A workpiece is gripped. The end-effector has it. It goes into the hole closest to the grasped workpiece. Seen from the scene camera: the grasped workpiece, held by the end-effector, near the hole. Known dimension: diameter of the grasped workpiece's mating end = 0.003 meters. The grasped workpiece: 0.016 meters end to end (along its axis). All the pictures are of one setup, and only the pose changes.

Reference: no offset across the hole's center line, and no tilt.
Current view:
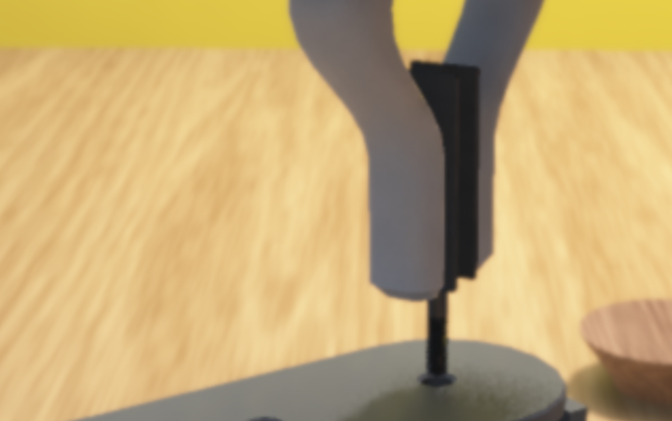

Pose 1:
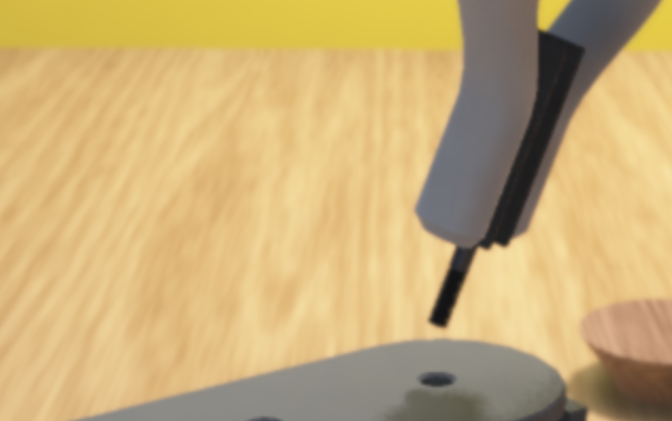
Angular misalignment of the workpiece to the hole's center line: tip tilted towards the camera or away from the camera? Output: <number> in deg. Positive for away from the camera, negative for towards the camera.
-4
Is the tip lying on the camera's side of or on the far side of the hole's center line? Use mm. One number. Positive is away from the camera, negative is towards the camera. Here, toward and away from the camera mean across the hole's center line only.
2
